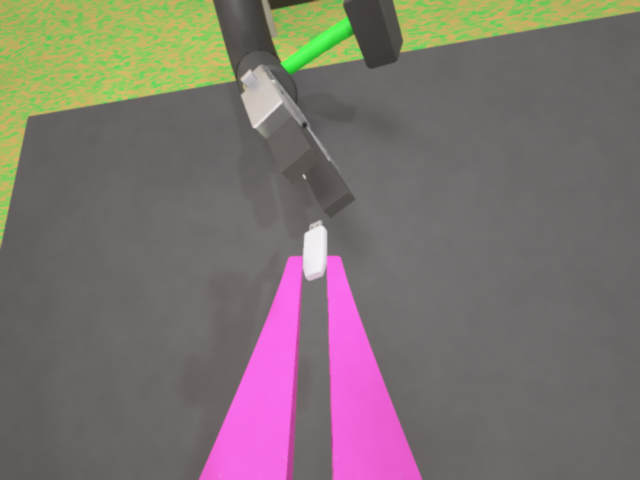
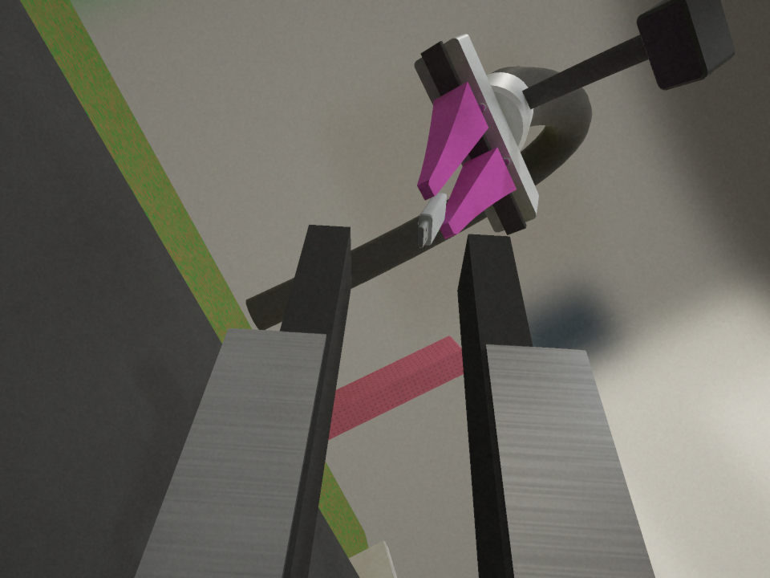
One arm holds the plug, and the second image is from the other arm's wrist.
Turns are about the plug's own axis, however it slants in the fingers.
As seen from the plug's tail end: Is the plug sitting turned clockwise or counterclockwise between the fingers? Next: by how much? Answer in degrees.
counterclockwise, 31 deg
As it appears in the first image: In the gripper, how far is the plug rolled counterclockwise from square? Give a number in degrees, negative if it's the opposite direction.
31
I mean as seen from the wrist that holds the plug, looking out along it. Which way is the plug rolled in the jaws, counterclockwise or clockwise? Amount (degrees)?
counterclockwise, 31 deg
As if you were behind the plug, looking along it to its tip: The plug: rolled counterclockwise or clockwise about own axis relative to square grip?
counterclockwise
